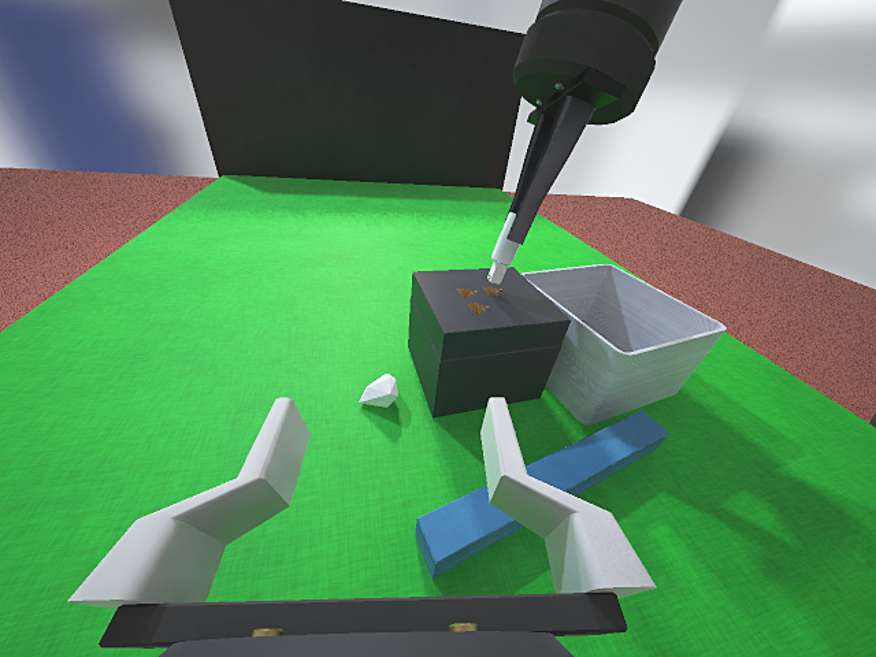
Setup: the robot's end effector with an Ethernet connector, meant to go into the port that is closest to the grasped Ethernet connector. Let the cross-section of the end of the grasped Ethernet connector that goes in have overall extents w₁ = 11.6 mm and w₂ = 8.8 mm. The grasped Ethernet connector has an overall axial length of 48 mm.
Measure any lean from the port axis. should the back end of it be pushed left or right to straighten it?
left

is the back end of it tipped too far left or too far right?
right

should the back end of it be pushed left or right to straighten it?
left

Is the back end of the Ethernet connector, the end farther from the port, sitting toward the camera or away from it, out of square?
Away from it

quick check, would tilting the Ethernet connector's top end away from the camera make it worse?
yes

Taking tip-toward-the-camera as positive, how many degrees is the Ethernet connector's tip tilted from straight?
15 degrees
